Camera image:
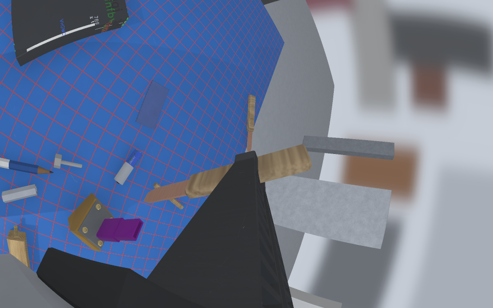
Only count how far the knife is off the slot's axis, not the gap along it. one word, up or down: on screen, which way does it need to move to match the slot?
down

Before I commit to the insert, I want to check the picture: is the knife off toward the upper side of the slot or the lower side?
It's off toward the upper side in the picture.

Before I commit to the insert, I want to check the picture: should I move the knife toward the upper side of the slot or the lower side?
Move it toward the lower side in the picture.

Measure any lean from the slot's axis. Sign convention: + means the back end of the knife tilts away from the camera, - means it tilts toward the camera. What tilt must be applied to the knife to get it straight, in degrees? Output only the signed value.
+2

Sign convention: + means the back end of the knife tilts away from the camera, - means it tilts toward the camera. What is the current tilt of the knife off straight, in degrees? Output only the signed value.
-2

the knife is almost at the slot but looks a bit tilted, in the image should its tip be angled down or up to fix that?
its tip should be angled up.

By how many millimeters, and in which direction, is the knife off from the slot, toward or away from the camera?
10 mm toward the camera

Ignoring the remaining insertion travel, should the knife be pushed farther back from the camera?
Yes.

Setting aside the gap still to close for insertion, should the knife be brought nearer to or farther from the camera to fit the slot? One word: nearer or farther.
farther
